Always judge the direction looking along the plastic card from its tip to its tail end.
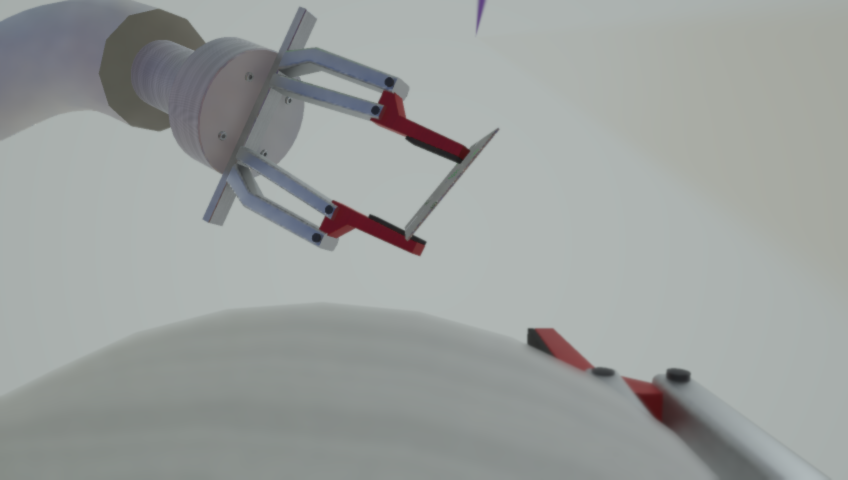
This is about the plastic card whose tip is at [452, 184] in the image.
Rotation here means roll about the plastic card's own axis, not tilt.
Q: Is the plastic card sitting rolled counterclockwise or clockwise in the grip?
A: clockwise
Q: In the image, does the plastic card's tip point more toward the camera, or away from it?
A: toward
